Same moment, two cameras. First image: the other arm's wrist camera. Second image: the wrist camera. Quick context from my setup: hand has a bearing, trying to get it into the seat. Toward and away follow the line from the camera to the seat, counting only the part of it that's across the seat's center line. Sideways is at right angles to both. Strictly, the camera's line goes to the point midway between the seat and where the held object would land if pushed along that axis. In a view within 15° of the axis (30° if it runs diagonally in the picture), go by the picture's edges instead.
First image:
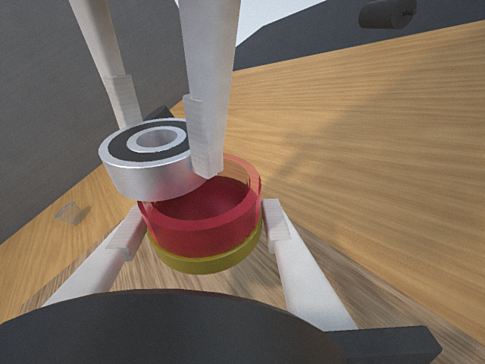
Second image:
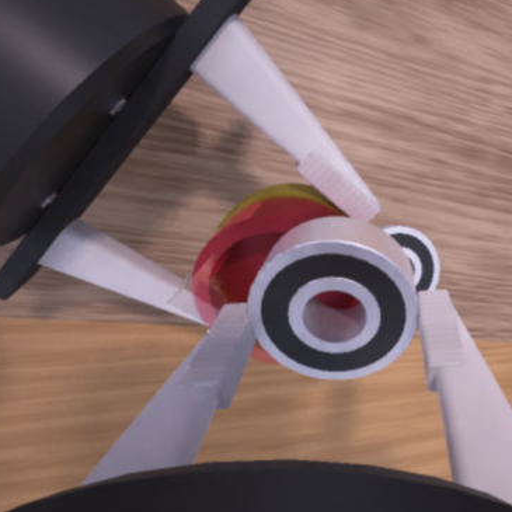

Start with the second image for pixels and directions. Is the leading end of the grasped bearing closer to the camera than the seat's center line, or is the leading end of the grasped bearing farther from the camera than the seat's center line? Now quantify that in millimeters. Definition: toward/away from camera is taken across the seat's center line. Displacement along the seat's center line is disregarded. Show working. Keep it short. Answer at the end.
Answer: The second image: leading end at [340, 286], seat at [285, 298]
The first image: leading end at [166, 168], seat at [201, 182]
Let g be the gap along the axis, d the offset away from the second image's camera, and s the offset to the right in the second image
s ≈ 15.4 mm
In the second image it looks -9.1 mm out along the axis: 0.57 g + 0.81 d - 0.08 s = -9.1
In the first image it looks 9.5 mm out along the axis: 0.79 g + 0.16 d + 0.59 s = 9.5
Solving: g = 2.9 mm, d = -11.8 mm
=> 11.8 mm closer
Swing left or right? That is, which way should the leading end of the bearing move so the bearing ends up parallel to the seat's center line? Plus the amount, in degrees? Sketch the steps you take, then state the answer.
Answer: Leading end at [340, 286]
10 mm back along its center line: [337, 304]
If it were straight, that would be at [337, 304]
The difference has a component of 0.0 px right
At about 3.49 px/mm, that's 0.0 / 3.49 = 0.0 mm
Its tail end leans asin(0.0 / 10) = 0° that way
=> 0°
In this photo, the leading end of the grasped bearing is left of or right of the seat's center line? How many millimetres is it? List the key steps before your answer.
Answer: Leading end at [340, 286], seat at [285, 298]
Gap along the axis ≈ 2.9 mm
Pushed straight in, it lands at [341, 281]
Its miss has a component of 49.2 px right
Scale that way ≈ 3.19 px/mm
Offset = 49.2 / 3.19 = 15.4 mm
=> 15.4 mm right
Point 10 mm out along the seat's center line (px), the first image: [197, 164]
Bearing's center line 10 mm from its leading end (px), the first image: [161, 151]
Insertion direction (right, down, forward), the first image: [0.02, 0.78, 0.62]
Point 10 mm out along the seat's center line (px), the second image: [277, 316]
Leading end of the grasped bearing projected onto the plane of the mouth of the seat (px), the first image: [167, 173]
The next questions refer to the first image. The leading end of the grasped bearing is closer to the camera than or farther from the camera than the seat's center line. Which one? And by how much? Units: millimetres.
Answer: 13.1 mm farther
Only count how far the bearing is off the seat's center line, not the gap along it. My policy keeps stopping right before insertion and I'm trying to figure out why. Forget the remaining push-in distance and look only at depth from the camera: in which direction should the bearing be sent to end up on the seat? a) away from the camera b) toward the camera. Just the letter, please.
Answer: b
